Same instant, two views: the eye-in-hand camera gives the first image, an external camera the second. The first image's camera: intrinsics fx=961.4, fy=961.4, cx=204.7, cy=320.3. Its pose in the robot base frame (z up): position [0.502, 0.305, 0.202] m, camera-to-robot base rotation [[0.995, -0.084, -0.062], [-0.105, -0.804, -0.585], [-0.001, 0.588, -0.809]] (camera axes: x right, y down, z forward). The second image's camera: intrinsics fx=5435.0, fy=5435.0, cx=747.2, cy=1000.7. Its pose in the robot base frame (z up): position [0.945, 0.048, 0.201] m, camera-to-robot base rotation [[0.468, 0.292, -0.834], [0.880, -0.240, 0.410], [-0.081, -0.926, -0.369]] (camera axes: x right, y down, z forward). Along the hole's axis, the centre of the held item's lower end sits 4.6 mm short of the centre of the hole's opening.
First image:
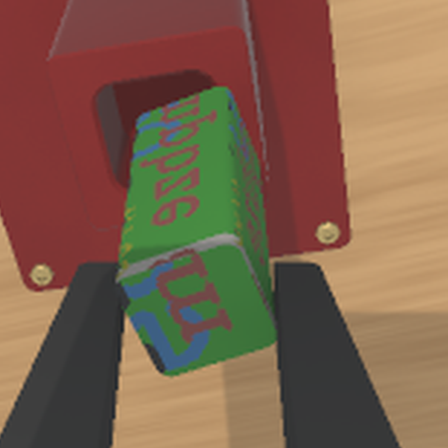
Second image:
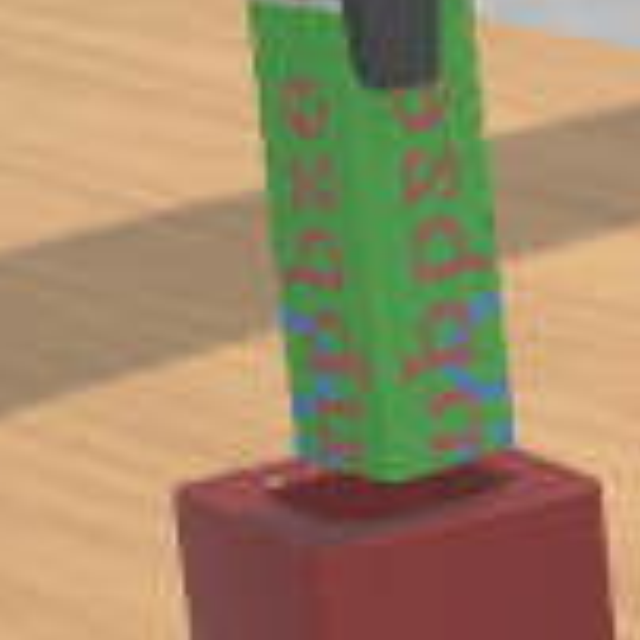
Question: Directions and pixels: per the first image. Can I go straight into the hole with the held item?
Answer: Not yet. Roll the held item 12° clockwise, as seen from its rear end. Move the held item 5.8 mm left. Then guide it straight in.
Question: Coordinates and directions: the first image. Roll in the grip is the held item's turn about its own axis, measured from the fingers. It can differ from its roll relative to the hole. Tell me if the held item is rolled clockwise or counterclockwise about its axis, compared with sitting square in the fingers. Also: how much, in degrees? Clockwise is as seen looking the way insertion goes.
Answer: Counterclockwise, 22°
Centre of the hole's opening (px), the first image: (162, 135)
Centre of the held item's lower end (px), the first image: (198, 144)
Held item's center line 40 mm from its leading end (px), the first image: (197, 287)
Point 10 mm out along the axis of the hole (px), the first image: (159, 164)
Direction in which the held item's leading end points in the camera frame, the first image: [0.00, -0.59, 0.81]
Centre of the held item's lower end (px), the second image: (406, 450)
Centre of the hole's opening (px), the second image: (384, 483)
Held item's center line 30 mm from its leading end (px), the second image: (373, 132)
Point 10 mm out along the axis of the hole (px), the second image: (373, 381)
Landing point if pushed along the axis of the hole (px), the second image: (411, 497)
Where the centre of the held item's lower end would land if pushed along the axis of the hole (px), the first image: (198, 131)
